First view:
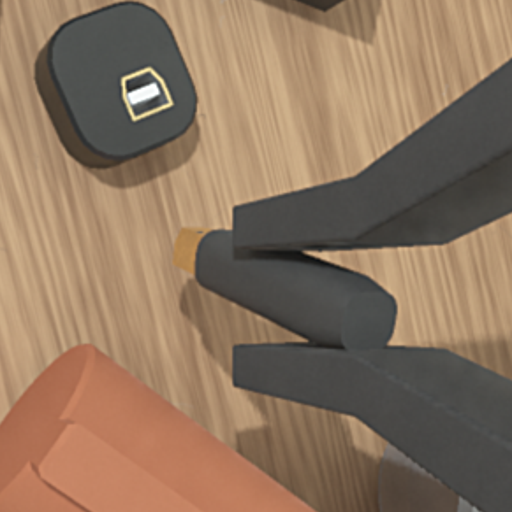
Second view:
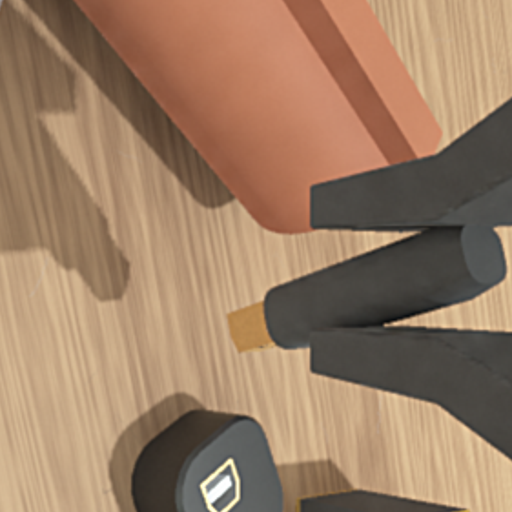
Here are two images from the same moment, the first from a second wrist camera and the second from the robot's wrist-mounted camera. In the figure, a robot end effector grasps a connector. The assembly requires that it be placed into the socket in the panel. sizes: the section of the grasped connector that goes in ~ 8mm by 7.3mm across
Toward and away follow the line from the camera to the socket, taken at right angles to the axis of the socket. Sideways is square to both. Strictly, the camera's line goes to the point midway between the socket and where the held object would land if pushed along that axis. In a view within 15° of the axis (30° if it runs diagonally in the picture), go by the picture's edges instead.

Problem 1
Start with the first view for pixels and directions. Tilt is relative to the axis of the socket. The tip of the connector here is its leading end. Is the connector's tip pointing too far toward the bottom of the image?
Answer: No

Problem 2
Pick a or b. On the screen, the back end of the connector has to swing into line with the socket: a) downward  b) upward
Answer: b

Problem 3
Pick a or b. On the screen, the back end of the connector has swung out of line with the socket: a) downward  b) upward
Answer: a

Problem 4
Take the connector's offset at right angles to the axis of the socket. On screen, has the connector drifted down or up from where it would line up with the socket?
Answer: Down

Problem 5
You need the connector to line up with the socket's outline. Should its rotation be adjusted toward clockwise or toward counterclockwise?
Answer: It should be adjusted toward counterclockwise.

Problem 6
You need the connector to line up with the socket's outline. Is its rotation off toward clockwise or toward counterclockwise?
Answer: It's off toward clockwise.

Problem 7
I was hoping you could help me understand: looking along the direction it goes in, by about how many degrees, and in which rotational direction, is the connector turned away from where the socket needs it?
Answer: 24.8° clockwise
